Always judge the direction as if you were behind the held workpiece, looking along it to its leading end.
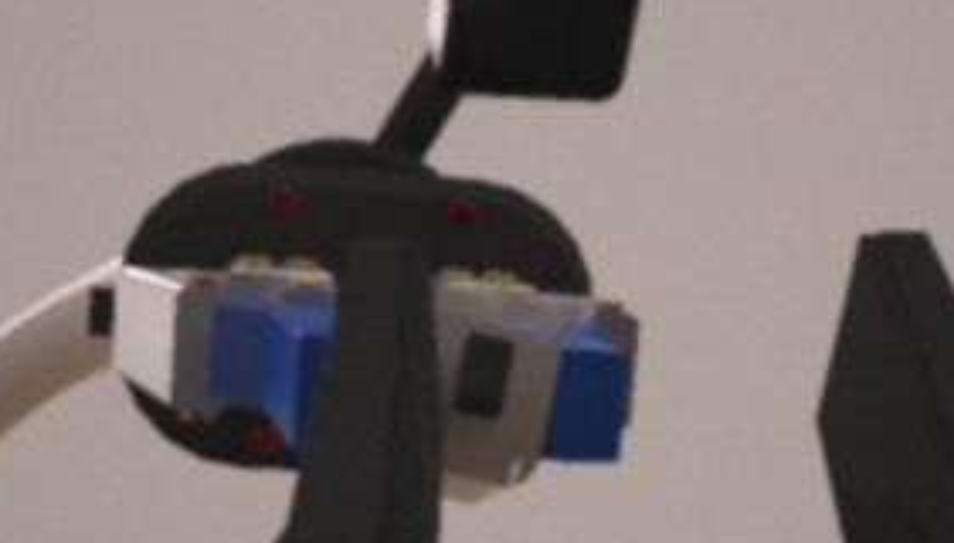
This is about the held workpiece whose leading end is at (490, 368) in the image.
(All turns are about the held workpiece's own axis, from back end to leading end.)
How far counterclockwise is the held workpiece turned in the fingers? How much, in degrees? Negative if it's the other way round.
11.9

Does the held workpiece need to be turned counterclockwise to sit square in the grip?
No
